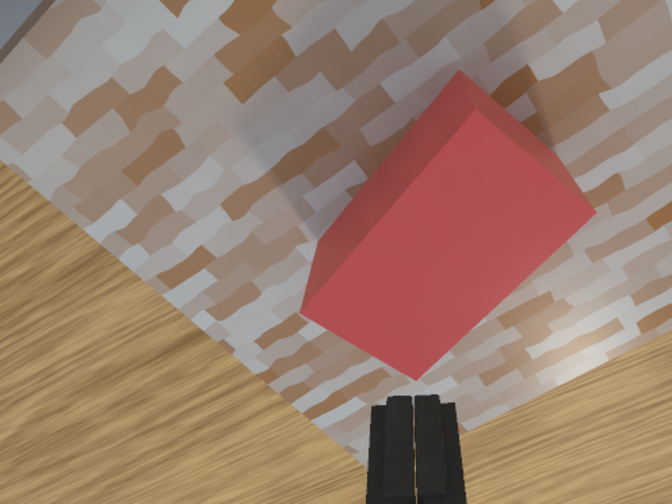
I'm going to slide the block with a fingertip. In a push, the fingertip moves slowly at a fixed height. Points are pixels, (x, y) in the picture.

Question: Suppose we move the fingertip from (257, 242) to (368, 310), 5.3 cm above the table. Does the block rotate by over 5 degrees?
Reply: Yes.
